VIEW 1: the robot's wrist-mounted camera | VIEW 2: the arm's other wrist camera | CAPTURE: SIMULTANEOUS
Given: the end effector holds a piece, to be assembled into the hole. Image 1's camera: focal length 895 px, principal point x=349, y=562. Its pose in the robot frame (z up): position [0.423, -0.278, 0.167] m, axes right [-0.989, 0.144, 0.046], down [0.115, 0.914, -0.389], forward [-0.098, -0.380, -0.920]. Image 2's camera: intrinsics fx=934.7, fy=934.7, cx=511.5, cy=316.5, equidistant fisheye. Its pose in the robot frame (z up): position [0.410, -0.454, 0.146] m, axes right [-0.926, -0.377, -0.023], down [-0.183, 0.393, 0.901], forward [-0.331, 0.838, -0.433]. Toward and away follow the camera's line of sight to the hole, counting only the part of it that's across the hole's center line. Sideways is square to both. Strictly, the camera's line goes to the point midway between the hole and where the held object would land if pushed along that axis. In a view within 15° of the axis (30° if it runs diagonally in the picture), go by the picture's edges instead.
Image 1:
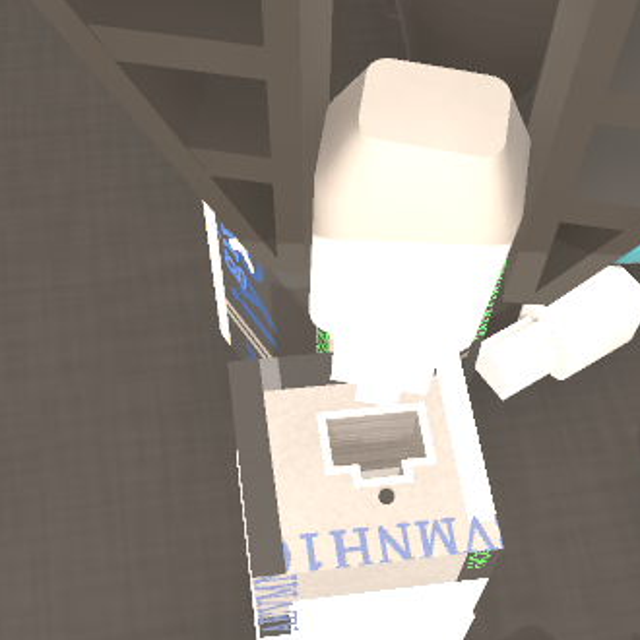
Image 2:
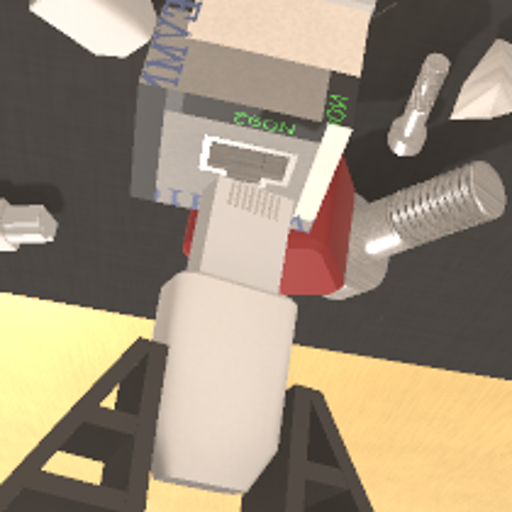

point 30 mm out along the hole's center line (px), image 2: x=213, y=344
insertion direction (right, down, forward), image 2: [0.02, -0.90, 0.43]
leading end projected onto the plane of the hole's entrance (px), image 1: x=376, y=403
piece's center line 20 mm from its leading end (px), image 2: x=223, y=328
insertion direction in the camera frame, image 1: [-0.05, 0.39, 0.92]
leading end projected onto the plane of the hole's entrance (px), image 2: x=258, y=144
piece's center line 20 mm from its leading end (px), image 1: x=401, y=268
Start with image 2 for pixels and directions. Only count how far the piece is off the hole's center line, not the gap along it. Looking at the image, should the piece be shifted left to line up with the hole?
Yes
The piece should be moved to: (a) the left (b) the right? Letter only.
a
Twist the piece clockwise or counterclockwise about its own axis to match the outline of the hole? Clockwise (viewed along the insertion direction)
counterclockwise
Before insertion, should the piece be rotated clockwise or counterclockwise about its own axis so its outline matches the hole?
counterclockwise
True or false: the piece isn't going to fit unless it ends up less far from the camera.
False
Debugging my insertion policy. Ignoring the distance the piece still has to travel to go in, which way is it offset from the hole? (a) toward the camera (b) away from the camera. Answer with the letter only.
a
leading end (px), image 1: x=381, y=363
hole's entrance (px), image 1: x=375, y=438
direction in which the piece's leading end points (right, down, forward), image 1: [-0.06, 0.26, 0.96]
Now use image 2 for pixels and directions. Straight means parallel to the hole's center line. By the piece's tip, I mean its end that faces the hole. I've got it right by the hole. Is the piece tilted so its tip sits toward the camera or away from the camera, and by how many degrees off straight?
Tip toward the camera, 8°
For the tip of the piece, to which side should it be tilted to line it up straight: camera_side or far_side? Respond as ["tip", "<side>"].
["tip", "far_side"]
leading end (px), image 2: x=248, y=193
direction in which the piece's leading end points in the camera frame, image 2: [0.07, -0.95, 0.32]
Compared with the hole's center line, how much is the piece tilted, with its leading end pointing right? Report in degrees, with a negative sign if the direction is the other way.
0
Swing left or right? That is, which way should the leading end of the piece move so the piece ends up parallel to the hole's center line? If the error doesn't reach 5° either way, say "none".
none
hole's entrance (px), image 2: x=247, y=161
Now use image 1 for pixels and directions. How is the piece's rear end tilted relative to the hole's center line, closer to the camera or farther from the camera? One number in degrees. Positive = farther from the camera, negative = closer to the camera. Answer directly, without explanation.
-7
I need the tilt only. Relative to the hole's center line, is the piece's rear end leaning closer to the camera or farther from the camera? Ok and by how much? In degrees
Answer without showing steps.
7° closer
